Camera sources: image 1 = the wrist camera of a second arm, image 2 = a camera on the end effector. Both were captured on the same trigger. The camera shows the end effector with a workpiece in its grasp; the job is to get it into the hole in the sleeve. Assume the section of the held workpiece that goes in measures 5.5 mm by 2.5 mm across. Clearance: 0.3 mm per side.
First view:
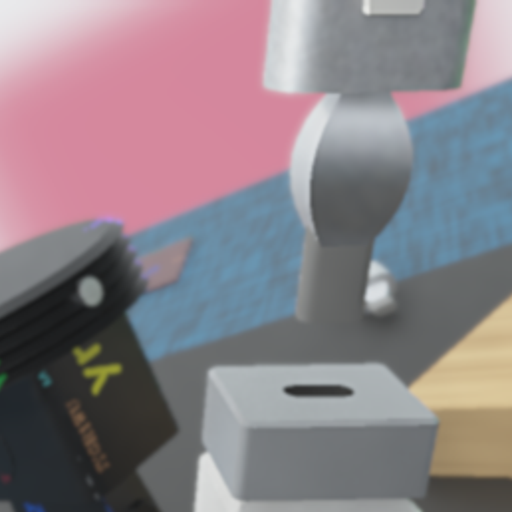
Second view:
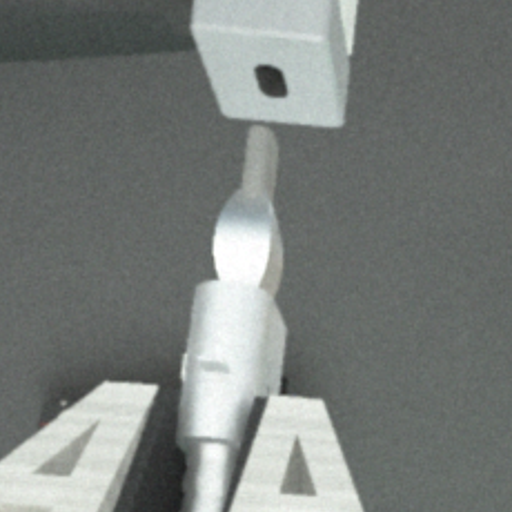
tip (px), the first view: [328, 318]
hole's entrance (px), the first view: [318, 390]
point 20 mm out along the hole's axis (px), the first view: [352, 151]
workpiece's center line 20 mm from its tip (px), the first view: [364, 63]
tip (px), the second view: [264, 139]
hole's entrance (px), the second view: [271, 81]
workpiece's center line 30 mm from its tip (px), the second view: [228, 425]
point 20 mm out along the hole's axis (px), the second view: [248, 264]
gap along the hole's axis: 6.5 mm
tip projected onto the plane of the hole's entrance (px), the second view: [271, 81]
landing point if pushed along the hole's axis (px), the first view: [318, 390]
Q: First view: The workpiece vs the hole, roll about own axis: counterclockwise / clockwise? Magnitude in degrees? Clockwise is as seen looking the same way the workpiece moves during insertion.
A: 0°
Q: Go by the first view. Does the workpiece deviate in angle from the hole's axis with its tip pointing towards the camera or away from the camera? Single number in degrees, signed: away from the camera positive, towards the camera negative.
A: 0
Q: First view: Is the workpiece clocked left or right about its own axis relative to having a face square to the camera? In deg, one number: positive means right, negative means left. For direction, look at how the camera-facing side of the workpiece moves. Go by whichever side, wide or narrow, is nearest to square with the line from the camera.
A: +20
